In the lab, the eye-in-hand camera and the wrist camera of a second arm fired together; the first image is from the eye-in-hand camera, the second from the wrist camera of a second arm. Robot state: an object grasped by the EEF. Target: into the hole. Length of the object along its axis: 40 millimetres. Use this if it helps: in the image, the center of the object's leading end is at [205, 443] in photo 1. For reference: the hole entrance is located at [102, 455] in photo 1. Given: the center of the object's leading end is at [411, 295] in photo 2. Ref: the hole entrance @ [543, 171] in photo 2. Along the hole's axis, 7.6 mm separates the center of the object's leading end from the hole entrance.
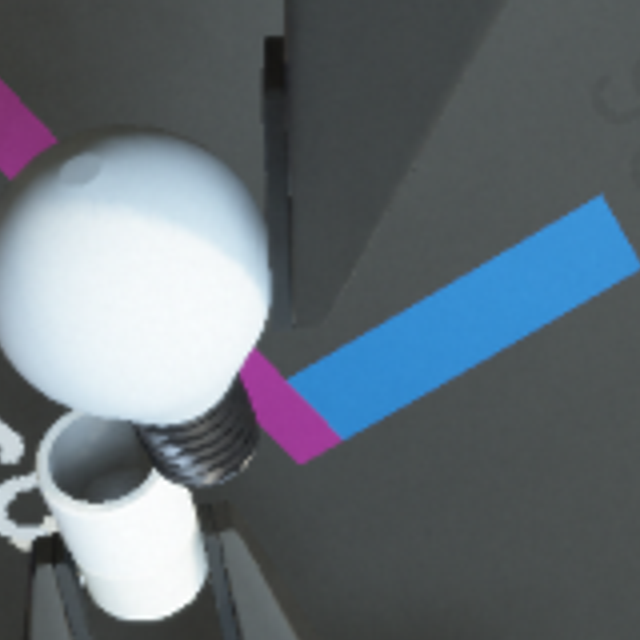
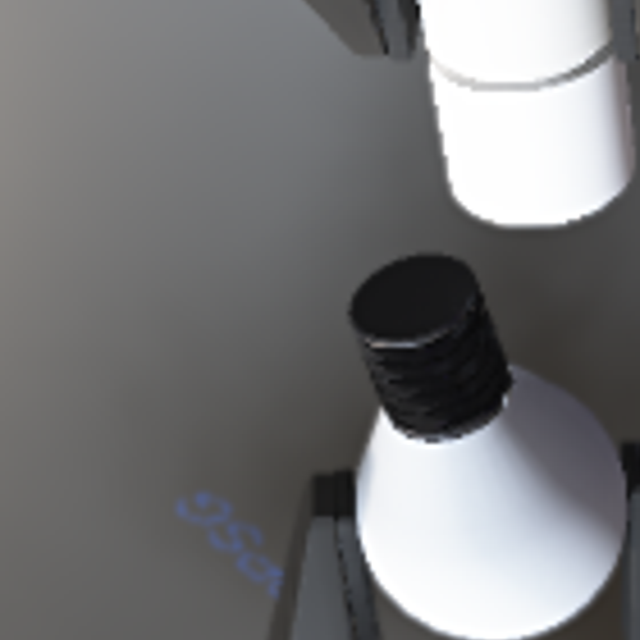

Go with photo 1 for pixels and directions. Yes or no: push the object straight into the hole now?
No. Tilt the object's back end 6° right and 3° closer to the camera, pivoting on its leading end. Shift the object 10.8 mm left and 8.2 mm farther from the camera. Then push it straight in.
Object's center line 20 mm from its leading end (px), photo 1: [150, 322]
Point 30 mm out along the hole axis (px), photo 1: [35, 279]
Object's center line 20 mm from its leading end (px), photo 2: [471, 453]
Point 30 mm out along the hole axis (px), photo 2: [583, 423]
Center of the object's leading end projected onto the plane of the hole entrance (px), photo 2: [395, 225]
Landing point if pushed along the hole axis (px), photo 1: [217, 482]
